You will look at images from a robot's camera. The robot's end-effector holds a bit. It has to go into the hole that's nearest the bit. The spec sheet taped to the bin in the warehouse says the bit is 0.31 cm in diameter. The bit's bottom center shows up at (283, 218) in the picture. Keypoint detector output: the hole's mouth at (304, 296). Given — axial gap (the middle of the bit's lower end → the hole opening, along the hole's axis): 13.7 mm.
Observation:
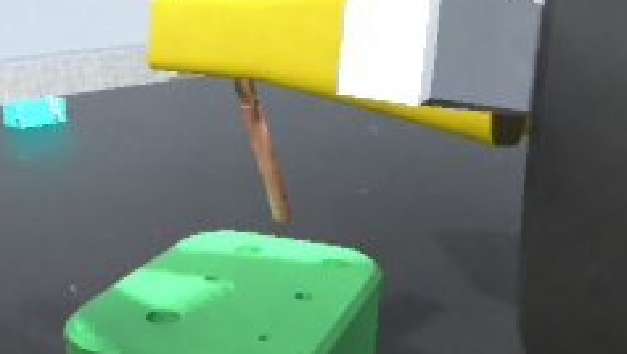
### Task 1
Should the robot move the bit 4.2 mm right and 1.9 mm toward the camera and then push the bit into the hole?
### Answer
Not yet. Tilt the bit's top 16° right and 9° away from the camera, pivoting on its bottom. Then make that move, and slide it straight in.
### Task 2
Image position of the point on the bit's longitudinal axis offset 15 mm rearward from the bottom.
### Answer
(260, 139)
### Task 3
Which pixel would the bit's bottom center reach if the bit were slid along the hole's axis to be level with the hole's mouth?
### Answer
(280, 291)
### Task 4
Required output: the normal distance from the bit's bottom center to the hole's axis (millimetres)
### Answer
4.6
